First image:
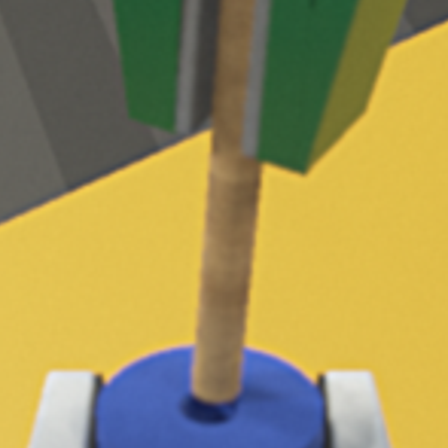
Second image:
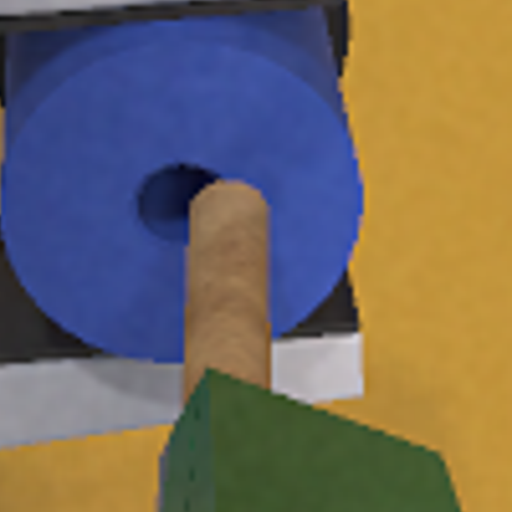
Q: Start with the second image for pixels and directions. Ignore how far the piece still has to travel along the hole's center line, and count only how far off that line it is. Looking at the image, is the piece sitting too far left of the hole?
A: No
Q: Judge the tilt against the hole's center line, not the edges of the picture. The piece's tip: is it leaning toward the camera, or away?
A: toward
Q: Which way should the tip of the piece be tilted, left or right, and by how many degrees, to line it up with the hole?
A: Left, 4.2 degrees
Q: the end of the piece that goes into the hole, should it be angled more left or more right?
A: left
